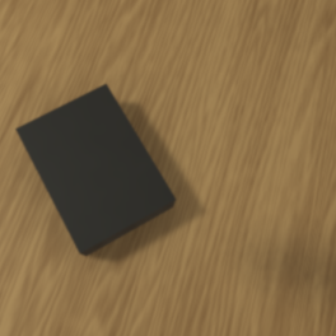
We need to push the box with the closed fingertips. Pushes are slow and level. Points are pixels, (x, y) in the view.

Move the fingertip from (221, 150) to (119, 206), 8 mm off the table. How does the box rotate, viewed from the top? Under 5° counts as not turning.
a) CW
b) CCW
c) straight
a
